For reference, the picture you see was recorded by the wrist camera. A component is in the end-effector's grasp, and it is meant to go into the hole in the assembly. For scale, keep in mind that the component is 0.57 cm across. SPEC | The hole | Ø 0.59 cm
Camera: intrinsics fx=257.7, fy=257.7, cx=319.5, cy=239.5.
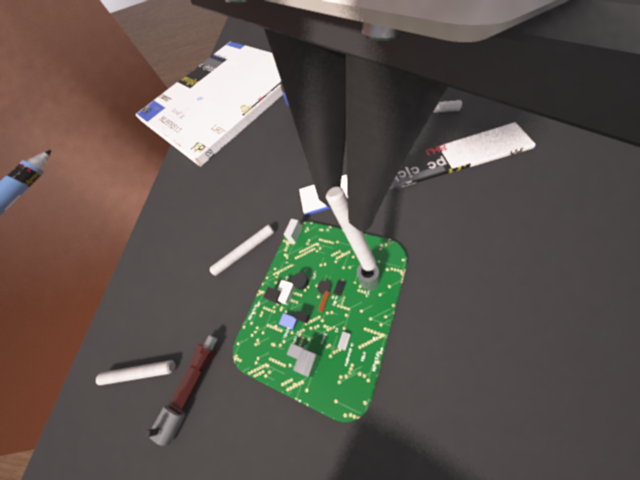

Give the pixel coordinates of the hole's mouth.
(367, 271)
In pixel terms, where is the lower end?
(369, 265)
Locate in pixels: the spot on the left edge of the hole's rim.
(360, 272)
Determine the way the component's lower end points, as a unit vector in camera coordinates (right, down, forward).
[0.39, 0.60, 0.69]
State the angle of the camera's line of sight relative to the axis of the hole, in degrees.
21°
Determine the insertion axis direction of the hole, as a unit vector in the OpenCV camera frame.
[0.23, 0.46, 0.86]
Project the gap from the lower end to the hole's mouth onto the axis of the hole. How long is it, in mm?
6 mm
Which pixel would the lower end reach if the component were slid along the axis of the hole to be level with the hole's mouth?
(370, 270)
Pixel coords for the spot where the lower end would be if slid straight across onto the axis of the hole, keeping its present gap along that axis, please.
(366, 266)
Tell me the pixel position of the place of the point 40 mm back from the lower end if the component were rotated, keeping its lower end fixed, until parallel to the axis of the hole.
(359, 210)
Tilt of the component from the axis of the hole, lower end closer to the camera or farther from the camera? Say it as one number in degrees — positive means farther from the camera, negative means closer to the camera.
-13
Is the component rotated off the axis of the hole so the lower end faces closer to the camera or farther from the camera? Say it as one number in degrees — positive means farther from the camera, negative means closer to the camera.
-13
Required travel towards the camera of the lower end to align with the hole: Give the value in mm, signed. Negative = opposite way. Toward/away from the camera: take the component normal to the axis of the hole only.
0
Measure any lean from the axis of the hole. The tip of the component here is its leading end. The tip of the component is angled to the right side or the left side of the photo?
It is angled to the right side.
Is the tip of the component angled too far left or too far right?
Too far right
